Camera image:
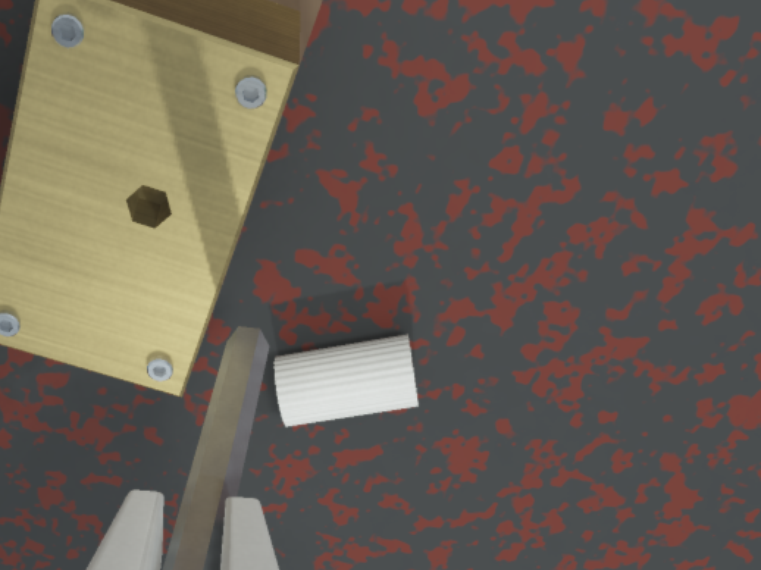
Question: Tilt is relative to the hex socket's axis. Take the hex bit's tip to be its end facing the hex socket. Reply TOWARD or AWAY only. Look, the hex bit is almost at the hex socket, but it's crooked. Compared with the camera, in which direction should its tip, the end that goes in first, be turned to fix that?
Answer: TOWARD
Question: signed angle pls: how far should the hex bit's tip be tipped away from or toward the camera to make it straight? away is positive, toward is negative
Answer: -2.8°
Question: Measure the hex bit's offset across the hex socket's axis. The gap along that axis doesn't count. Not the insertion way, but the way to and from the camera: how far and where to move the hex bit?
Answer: 21.0 mm closer to the camera
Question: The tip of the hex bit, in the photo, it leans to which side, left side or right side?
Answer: right
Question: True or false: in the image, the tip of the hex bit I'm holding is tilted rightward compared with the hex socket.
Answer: True
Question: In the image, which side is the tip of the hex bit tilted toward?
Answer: Right
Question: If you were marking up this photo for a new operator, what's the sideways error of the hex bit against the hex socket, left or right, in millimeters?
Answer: Right, 19.7 mm
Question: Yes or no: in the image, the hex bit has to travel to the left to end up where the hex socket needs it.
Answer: Yes
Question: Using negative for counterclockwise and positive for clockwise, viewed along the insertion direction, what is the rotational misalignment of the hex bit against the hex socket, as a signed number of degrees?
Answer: -14.6°
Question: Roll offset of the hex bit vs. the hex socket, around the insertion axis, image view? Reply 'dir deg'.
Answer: ccw 14.6
